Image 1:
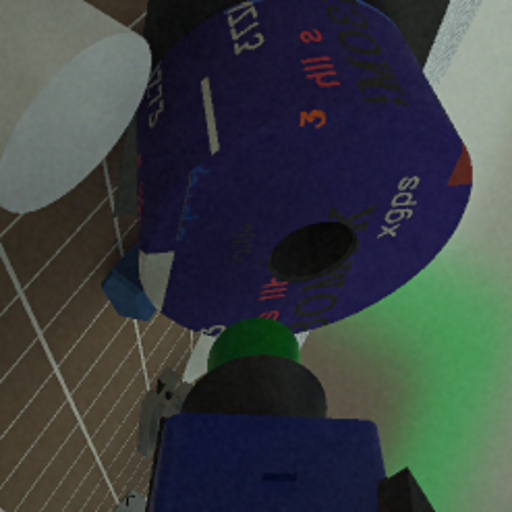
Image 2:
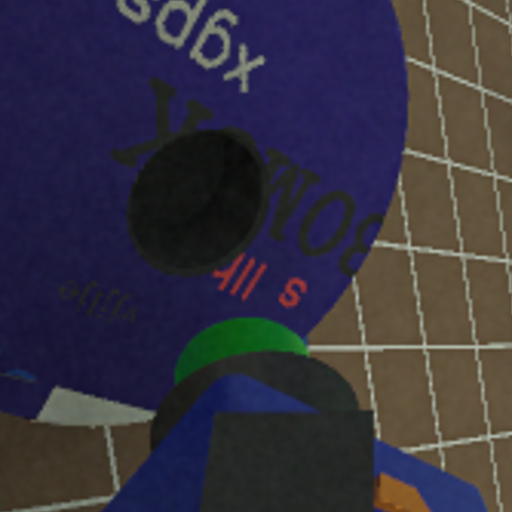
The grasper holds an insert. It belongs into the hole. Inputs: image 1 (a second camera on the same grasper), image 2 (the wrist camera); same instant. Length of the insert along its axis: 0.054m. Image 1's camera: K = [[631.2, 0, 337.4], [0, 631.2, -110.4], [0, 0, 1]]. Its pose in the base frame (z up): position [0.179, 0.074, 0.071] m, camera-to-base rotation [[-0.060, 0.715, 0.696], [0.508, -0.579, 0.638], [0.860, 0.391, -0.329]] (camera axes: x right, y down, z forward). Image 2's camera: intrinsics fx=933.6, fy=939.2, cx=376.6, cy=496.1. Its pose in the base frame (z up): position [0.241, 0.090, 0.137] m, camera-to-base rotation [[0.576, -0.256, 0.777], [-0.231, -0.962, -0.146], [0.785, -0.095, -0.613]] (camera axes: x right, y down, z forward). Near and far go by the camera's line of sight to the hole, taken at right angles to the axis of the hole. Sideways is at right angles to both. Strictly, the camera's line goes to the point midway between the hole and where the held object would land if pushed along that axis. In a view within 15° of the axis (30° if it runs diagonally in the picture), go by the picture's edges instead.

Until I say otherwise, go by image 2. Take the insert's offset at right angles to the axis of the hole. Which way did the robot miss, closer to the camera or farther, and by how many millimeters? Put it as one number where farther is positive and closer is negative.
+12.6 mm
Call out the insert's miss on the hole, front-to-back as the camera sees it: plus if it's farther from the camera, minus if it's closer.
+12.6 mm
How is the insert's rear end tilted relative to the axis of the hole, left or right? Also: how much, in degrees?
16.7° left
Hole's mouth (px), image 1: [313, 252]
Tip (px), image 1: [254, 354]
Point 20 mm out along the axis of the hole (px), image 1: [340, 354]
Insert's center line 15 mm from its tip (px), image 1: [254, 435]
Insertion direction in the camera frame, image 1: [-0.28, -0.46, 0.84]
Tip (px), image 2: [242, 370]
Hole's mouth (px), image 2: [201, 206]
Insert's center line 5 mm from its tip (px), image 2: [249, 396]
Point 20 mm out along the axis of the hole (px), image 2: [278, 290]
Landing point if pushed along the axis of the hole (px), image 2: [197, 314]
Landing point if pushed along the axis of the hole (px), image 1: [243, 285]
